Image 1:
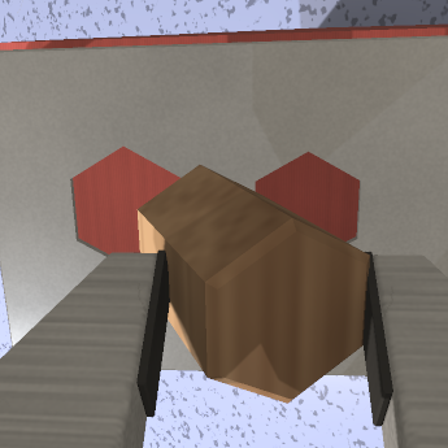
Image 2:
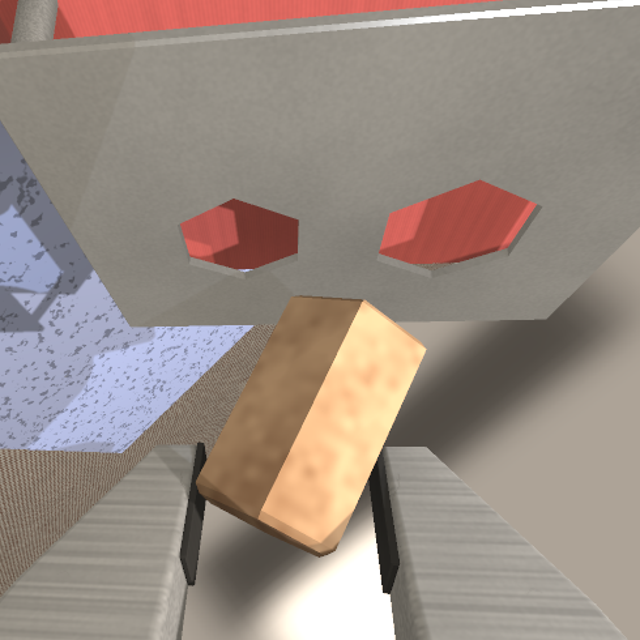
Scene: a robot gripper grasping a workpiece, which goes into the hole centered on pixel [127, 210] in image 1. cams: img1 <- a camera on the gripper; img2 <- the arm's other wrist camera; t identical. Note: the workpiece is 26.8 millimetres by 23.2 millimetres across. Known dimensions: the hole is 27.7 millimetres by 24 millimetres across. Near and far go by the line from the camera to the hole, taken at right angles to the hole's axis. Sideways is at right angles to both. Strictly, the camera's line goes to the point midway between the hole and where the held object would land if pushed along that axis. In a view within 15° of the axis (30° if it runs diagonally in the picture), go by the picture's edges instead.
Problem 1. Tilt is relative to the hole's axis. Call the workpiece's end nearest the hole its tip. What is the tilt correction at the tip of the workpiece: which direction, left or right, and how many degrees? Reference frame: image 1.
Right, 22°

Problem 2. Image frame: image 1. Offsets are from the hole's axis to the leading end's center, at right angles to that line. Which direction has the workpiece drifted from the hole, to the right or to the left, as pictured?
It has drifted to the right.

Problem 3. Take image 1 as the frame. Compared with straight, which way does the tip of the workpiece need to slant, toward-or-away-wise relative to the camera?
Toward the camera

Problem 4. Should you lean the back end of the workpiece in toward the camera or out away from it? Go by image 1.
away

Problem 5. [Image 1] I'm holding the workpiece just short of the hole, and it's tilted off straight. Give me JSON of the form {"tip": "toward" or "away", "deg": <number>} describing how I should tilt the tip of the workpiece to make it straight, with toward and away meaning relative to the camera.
{"tip": "toward", "deg": 13}

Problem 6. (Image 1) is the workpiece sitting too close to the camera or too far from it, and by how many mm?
too close to the camera, 9.0 mm
